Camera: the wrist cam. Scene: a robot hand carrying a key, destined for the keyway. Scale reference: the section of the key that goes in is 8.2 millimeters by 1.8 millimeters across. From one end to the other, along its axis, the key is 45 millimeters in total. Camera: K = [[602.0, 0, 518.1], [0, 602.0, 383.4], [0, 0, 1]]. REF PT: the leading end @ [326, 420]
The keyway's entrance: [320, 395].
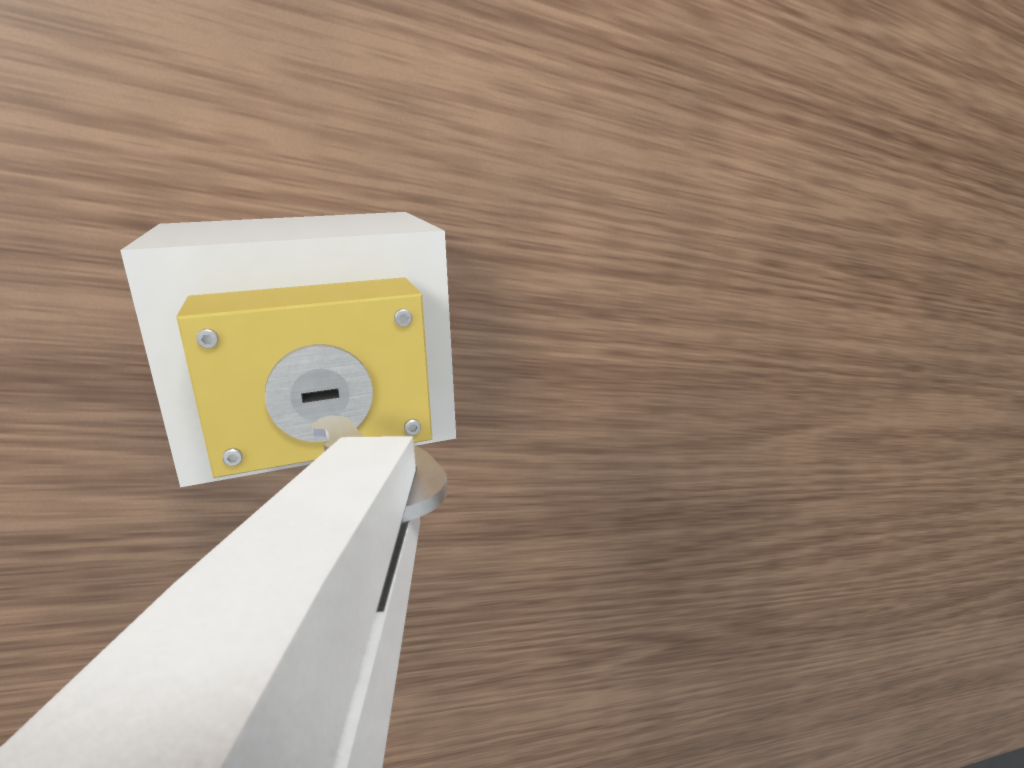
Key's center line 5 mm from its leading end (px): [332, 428]
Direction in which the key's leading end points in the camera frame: [-0.52, -0.31, 0.80]
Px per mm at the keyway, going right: 4.2

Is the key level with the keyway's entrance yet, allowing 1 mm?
No
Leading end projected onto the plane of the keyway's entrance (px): [321, 394]

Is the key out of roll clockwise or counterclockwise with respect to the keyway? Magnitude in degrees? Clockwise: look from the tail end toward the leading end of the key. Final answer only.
0.0 degrees

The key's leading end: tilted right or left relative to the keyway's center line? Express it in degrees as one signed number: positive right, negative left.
-10.4
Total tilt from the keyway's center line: 10.4 degrees
